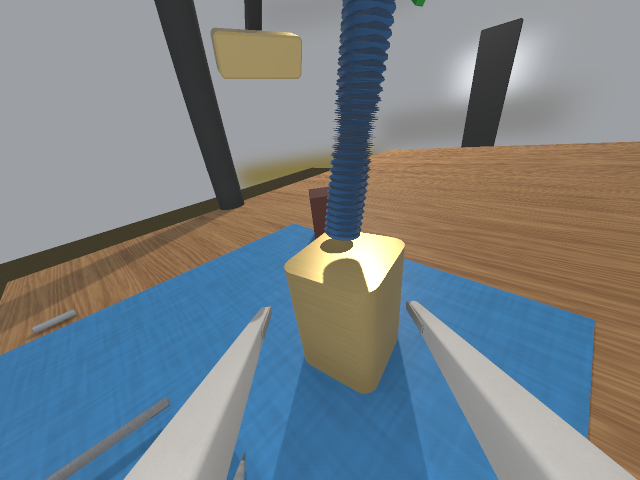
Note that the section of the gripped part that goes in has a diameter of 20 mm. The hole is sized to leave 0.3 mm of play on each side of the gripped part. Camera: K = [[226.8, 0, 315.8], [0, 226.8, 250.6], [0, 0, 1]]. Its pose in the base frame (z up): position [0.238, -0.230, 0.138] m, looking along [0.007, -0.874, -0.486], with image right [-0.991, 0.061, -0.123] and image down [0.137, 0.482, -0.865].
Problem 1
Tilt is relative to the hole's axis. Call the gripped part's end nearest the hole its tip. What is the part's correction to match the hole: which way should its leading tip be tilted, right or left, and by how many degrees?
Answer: Right, 10 degrees

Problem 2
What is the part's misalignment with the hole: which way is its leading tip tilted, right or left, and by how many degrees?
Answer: Left, 10 degrees

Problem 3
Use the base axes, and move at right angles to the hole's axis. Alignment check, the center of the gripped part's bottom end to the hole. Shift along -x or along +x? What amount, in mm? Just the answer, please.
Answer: +x, 3 mm
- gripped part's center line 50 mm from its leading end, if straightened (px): (334, 131)

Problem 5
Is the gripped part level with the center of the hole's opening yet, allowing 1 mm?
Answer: no
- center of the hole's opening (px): (336, 245)

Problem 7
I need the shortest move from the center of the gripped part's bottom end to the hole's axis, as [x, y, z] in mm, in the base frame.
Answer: [2.6, -10.7, 0.0]
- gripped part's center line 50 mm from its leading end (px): (354, 130)

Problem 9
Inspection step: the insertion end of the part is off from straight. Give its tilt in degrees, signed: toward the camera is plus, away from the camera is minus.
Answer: 2°
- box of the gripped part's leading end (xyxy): [326, 227, 358, 240]

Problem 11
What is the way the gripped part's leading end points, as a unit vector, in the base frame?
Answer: [0.18, 0.01, -0.98]
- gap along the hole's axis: 12 mm

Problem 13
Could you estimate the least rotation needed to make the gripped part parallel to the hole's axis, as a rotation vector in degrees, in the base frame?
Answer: [0, 10, 0]
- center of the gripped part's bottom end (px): (342, 233)

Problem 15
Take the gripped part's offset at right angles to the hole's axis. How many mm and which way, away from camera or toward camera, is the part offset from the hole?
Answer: 10 mm toward the camera.
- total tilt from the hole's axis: 10°
